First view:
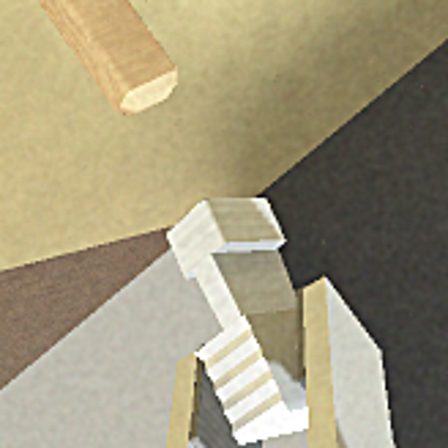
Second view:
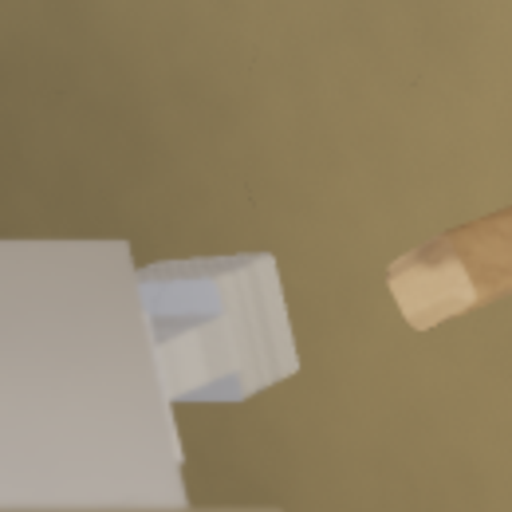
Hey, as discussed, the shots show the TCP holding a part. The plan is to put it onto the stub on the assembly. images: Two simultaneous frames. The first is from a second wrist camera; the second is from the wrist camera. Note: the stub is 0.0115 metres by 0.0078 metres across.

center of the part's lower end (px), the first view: (216, 215)
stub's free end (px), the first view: (153, 100)
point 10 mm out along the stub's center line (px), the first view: (186, 147)
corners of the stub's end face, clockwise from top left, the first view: (137, 102), (176, 83), (167, 98), (129, 116)
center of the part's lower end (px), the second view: (225, 315)
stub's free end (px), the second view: (416, 288)
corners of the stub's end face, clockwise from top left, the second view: (384, 280), (429, 253), (450, 297), (404, 322)
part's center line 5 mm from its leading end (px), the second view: (192, 330)
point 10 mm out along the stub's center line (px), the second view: (340, 319)
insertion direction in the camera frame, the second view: [0.87, -0.31, 0.39]
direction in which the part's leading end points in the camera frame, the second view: [0.73, -0.30, 0.62]
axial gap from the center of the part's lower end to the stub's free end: 21.9 mm
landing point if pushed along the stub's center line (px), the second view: (398, 248)
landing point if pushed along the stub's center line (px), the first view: (144, 113)

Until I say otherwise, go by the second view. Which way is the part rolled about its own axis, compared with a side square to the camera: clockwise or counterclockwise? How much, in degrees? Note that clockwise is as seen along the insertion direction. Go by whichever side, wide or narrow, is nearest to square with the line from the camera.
17° clockwise

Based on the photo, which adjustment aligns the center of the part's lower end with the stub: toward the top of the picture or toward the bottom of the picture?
down

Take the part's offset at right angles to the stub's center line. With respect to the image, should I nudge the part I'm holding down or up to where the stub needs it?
down

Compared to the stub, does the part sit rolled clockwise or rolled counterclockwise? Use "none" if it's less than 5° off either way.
clockwise

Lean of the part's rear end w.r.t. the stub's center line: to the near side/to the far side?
near side

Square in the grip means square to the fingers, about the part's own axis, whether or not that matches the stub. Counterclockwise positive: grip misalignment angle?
+21°

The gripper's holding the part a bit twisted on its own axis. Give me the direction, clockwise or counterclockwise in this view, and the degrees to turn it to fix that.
Clockwise, 21°

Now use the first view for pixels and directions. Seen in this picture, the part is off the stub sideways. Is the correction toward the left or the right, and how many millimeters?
Toward the right, 2.6 mm

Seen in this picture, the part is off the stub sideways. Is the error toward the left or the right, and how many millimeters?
Toward the left, 2.6 mm
